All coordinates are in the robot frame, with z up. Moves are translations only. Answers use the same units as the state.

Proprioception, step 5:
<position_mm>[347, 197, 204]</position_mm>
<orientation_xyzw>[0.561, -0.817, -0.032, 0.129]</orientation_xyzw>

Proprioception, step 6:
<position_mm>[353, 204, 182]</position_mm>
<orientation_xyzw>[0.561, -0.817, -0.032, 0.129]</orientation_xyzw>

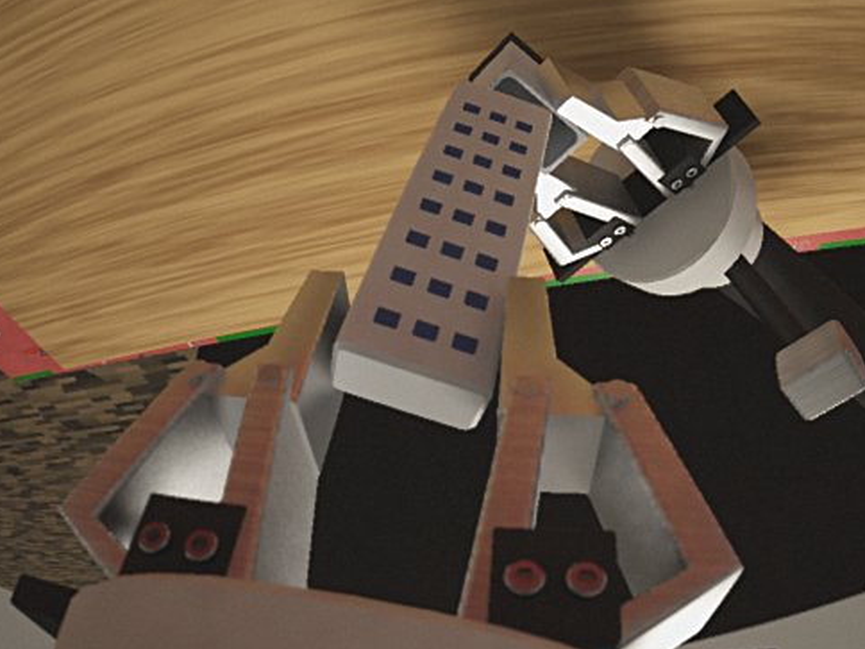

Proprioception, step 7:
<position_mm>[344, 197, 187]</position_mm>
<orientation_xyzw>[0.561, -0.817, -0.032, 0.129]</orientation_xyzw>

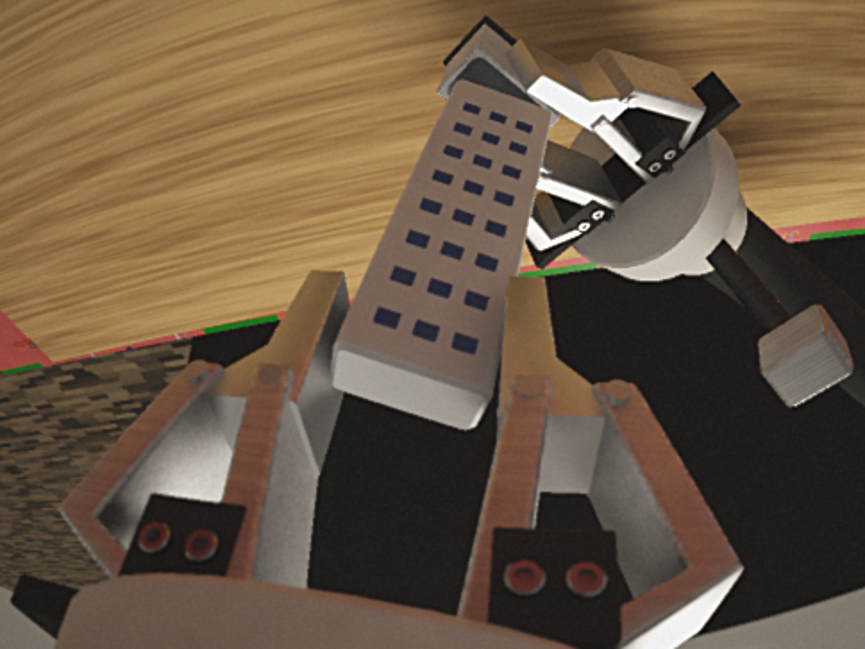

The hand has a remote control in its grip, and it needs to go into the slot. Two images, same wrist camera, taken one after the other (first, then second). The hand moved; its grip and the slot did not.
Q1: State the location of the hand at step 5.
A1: [347, 197, 204]

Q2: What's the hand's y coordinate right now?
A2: 197
